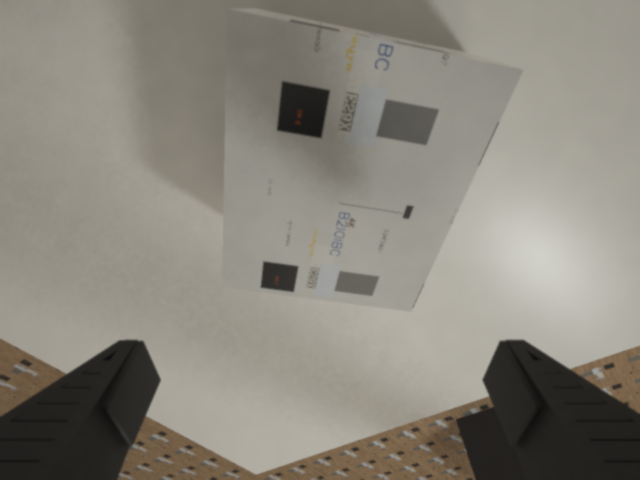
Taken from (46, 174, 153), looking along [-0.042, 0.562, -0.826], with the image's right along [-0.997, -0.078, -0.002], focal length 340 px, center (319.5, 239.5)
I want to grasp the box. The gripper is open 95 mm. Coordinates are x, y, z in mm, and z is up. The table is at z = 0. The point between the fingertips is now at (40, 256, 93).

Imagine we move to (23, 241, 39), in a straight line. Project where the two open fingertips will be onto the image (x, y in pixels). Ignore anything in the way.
(245, 220) and (489, 220)

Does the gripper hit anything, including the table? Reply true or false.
true
